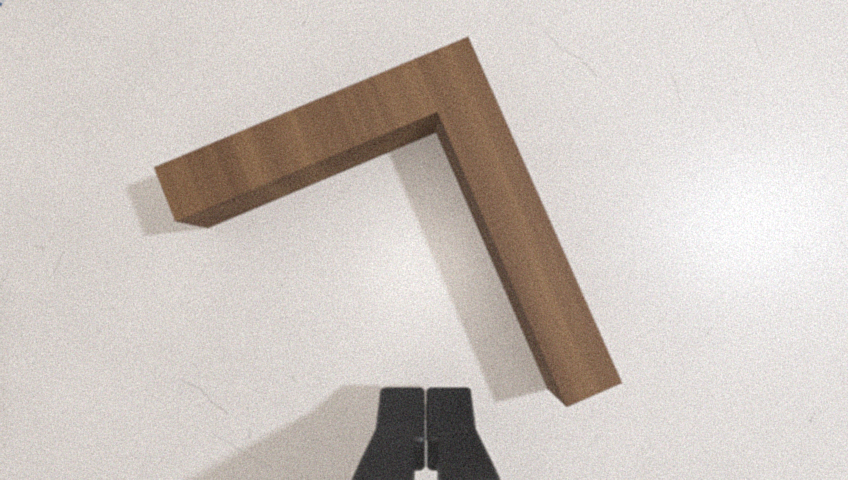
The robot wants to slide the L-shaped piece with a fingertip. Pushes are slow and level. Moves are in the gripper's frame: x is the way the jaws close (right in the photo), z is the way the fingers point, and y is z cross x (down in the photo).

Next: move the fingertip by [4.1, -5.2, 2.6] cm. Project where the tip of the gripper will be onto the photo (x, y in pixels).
[589, 164]

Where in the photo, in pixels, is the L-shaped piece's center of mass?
[421, 190]

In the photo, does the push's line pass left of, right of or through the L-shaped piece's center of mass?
Right of it

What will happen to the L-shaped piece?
It slides, and turns counterclockwise by about 45° (seen from above).
